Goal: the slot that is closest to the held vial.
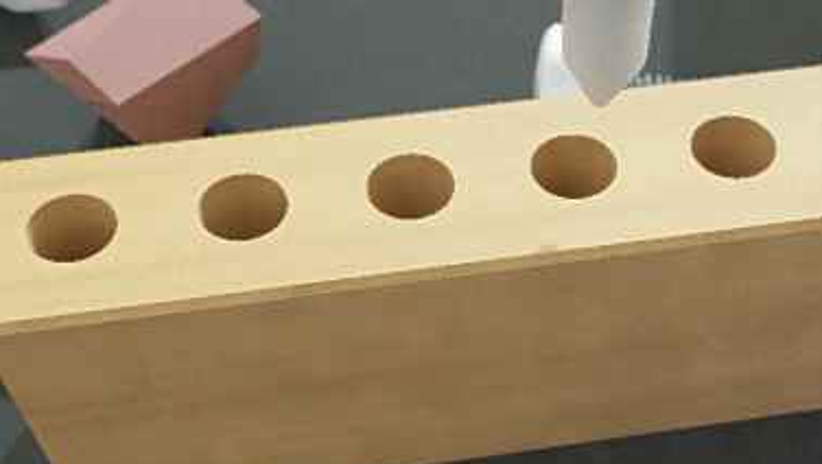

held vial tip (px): (600, 99)
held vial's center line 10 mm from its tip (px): (605, 35)
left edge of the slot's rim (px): (529, 164)
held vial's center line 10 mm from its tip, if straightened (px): (604, 20)
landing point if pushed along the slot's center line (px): (596, 160)
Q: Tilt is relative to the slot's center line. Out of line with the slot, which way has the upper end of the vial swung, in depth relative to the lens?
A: Toward the lens
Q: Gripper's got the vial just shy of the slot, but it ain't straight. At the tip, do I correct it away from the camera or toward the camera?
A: Toward
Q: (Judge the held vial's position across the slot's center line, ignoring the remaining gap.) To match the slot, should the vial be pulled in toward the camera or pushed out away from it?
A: Pulled in
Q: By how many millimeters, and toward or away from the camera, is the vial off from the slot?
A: 1.1 mm away from the camera.
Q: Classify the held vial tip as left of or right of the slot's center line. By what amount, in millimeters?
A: right, 2.5 mm
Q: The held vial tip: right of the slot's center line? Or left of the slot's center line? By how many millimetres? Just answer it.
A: right, 2.5 mm
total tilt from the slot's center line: 11 degrees
